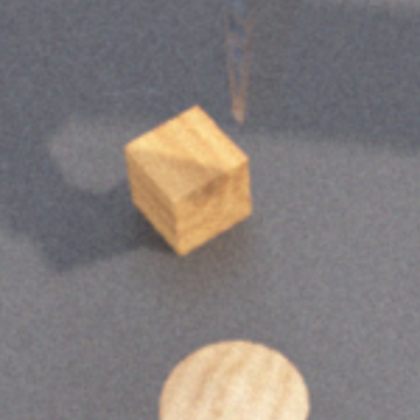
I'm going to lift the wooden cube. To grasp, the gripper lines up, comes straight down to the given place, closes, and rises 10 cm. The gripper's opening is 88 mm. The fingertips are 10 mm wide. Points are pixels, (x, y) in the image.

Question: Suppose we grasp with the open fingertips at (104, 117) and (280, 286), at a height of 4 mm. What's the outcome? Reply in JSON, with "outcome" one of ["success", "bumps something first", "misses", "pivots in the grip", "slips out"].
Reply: {"outcome": "success"}
